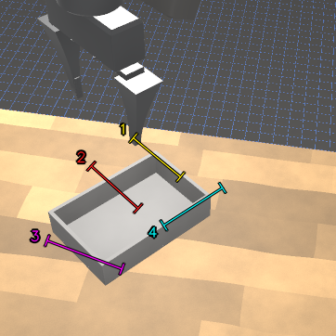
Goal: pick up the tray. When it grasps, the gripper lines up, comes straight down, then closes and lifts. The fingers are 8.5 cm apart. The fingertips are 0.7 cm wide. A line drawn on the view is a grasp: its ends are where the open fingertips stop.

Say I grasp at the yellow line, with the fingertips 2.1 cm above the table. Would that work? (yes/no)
no
